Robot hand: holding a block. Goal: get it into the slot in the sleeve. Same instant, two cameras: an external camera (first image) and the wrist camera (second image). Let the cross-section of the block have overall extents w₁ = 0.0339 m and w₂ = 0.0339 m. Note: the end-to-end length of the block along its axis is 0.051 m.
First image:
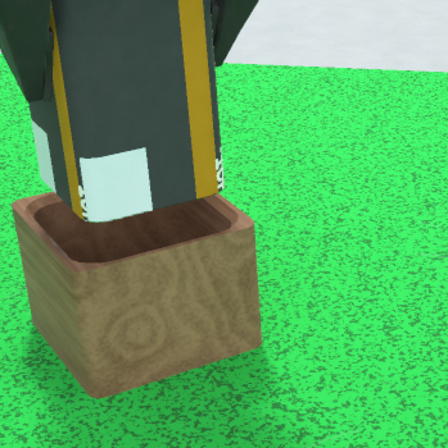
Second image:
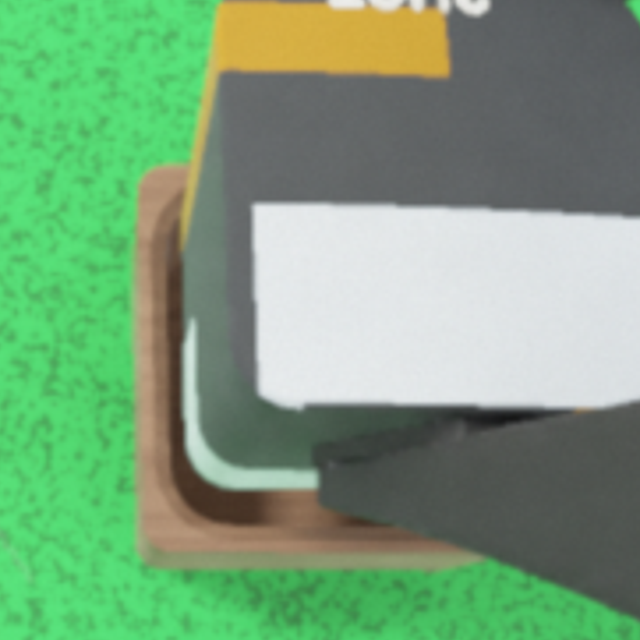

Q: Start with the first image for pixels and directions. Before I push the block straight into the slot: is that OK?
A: Yes. It's lined up and straight, so push it straight in.

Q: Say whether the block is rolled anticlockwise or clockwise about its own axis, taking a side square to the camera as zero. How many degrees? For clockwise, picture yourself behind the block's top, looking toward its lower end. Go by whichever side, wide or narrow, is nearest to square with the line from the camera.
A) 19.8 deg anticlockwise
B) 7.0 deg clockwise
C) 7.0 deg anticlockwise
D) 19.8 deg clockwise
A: A
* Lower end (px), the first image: (132, 182)
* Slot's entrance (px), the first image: (131, 212)
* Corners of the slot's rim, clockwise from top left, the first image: (24, 203), (172, 168), (241, 223), (81, 265)
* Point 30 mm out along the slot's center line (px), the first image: (115, 88)
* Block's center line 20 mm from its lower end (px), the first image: (122, 99)
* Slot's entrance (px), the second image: (338, 354)
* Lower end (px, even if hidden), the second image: (344, 329)
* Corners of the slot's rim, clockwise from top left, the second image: (164, 190), (492, 197), (508, 526), (170, 524)
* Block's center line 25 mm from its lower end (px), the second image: (388, 269)
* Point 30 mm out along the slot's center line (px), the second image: (389, 289)
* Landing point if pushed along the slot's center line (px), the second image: (333, 343)
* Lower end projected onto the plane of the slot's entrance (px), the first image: (135, 211)
